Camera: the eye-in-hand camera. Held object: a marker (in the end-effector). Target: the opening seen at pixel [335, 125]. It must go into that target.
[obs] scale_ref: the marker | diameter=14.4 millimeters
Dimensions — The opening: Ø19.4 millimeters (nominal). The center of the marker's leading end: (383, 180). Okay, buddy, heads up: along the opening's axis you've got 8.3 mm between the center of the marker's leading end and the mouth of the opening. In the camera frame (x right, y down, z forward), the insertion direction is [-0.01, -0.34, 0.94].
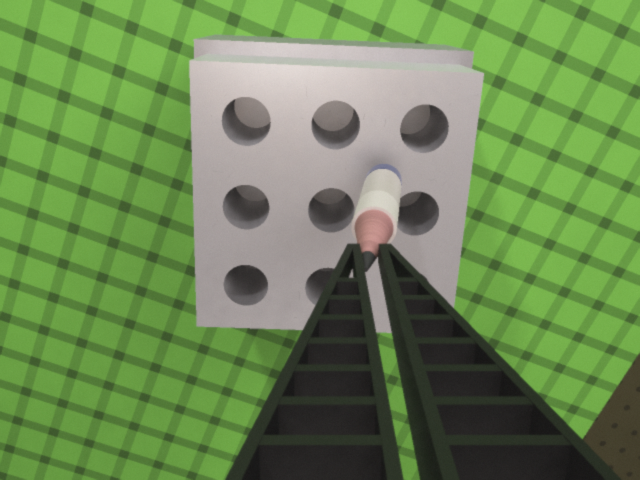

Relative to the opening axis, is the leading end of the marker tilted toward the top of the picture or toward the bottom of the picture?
up
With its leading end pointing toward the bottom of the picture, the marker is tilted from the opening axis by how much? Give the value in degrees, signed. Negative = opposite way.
-2
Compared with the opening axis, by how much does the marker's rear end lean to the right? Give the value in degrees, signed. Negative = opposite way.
-9
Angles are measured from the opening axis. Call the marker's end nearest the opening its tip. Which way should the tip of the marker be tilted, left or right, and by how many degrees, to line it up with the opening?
Left, 9 degrees
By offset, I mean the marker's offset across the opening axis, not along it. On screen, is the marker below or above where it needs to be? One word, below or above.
below
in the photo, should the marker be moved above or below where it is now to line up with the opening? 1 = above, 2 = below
1
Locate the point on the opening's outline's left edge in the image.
(311, 125)
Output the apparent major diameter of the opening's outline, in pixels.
49
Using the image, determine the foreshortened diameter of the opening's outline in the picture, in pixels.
48
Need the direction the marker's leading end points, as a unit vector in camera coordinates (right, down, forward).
[0.15, -0.37, 0.92]
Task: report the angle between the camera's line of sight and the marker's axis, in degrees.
16
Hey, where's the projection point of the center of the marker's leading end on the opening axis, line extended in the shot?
(336, 128)
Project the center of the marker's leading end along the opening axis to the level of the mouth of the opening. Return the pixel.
(381, 175)
